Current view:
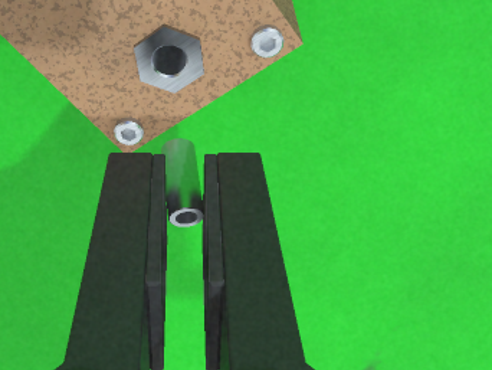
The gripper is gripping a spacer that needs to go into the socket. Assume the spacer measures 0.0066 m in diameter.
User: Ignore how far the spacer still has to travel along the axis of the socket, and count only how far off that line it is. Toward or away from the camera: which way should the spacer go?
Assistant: Toward the camera

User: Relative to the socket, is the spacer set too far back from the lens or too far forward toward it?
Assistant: Too far back from the lens, 7 mm.

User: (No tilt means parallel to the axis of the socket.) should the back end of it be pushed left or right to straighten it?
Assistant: left

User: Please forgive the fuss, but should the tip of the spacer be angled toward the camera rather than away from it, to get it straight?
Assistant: No

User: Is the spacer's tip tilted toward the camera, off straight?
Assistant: Yes.

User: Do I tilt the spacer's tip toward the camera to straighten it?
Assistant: No.

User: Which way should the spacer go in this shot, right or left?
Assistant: It should go left.
